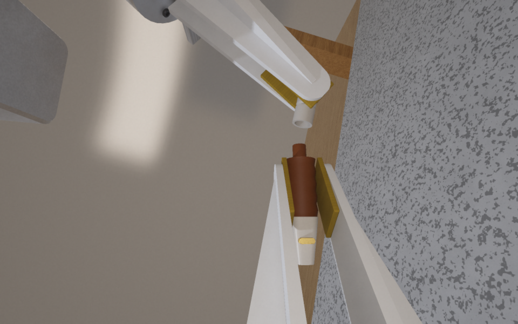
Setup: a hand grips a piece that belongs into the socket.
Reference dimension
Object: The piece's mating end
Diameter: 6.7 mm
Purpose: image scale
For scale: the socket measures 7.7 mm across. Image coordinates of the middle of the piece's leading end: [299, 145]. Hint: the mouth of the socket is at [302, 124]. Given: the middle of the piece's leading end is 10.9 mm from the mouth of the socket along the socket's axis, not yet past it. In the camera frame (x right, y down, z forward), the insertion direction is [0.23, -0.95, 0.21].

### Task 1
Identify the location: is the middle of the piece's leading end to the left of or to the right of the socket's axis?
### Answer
right
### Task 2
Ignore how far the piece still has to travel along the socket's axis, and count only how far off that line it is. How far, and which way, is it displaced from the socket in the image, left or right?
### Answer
0.8 mm right
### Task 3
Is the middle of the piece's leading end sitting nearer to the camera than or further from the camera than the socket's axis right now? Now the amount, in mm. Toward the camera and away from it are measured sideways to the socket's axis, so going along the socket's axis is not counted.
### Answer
further, 1.0 mm
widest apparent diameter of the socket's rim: 15 px
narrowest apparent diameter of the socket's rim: 6 px
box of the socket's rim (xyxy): [294, 120, 309, 127]
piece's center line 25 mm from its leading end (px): [301, 195]
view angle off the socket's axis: 67°
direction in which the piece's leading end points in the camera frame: [-0.01, -0.98, 0.22]
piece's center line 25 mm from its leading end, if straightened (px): [288, 193]
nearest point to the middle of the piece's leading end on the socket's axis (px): [297, 144]
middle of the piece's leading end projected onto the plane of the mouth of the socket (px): [303, 125]
